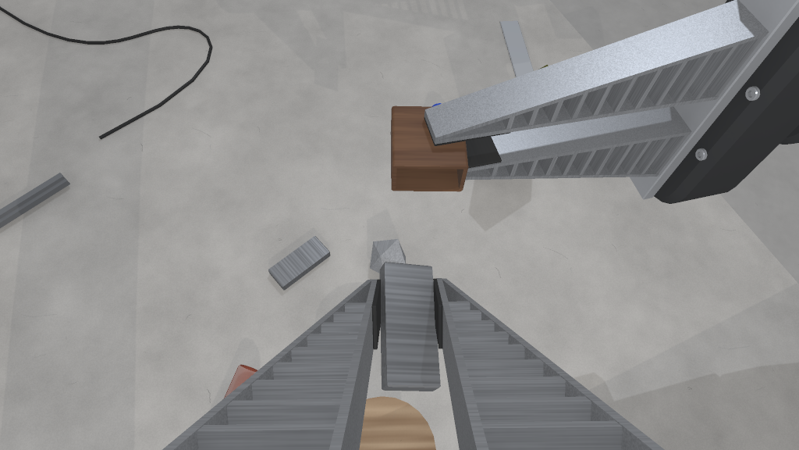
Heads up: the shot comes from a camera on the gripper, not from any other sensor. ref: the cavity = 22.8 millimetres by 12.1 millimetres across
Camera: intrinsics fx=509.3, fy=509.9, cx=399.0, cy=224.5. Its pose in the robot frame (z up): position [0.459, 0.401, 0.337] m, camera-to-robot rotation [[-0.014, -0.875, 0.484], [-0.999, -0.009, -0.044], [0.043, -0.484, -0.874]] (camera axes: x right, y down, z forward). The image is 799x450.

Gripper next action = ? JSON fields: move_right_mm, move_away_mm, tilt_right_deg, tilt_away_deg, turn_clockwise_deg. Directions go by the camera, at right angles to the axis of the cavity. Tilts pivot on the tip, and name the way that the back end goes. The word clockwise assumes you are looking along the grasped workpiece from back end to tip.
{"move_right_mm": 9.3, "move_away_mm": -16.2, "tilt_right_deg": -1, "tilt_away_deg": -3, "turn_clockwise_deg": -15}
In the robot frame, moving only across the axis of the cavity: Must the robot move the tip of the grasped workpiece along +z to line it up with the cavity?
yes
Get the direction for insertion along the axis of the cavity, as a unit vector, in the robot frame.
[1.00, 0.00, -0.05]
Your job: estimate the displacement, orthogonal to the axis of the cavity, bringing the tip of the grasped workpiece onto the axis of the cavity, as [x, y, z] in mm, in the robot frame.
[0.8, -7.8, 17.0]
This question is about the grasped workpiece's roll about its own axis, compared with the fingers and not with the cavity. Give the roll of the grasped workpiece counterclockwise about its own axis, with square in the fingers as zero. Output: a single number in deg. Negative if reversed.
-18
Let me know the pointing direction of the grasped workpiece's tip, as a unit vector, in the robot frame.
[1.00, 0.02, 0.01]
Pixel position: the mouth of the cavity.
[428, 179]
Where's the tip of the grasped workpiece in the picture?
[405, 267]
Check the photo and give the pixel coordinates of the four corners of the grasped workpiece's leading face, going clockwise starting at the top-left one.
[385, 261], [430, 266], [425, 272], [381, 268]
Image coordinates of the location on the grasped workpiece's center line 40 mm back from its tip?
[410, 384]
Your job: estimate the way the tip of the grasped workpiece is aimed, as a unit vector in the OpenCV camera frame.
[-0.03, -0.88, 0.48]
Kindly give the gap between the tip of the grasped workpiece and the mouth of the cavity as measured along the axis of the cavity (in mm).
26 mm
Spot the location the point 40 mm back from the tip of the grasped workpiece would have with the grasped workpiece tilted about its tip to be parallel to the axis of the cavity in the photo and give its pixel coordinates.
[408, 382]
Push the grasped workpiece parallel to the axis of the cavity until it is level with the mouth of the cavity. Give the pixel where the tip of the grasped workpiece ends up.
[404, 206]
